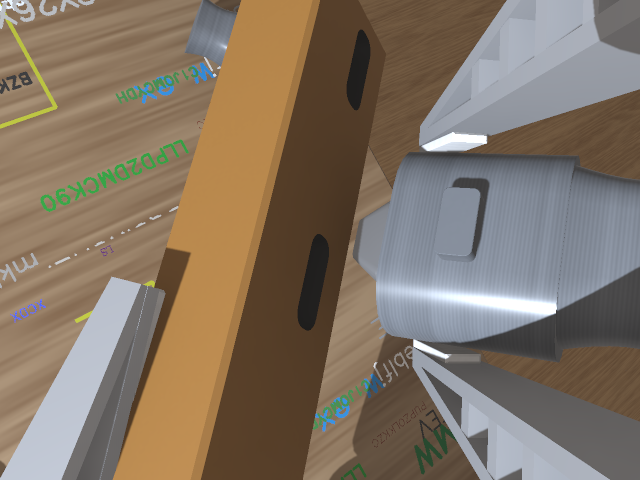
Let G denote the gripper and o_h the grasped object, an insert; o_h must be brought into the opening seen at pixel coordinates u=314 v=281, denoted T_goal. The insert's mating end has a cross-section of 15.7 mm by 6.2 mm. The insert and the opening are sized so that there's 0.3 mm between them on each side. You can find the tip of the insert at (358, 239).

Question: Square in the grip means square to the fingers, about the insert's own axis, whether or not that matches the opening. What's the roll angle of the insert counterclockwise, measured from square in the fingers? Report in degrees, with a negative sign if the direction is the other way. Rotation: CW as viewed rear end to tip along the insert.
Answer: -17
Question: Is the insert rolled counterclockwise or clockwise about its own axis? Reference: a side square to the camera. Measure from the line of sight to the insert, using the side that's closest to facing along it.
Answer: Clockwise
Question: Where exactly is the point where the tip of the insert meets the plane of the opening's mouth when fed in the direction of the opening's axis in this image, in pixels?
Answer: (351, 239)
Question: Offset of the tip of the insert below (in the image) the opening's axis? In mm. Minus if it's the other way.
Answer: -8
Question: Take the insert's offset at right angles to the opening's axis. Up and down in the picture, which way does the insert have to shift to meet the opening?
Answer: Down
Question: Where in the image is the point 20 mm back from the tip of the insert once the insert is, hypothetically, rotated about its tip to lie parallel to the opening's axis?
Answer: (465, 241)
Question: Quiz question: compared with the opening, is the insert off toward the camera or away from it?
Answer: Away from it
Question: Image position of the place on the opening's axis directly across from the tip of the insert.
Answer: (321, 282)
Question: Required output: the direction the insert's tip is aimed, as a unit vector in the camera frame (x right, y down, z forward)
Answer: [-0.89, -0.08, 0.44]
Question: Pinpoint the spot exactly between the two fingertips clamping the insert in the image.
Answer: (431, 246)
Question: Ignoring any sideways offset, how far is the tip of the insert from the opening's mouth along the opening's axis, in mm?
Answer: 1 mm
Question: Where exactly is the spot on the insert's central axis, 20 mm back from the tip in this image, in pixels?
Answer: (465, 249)
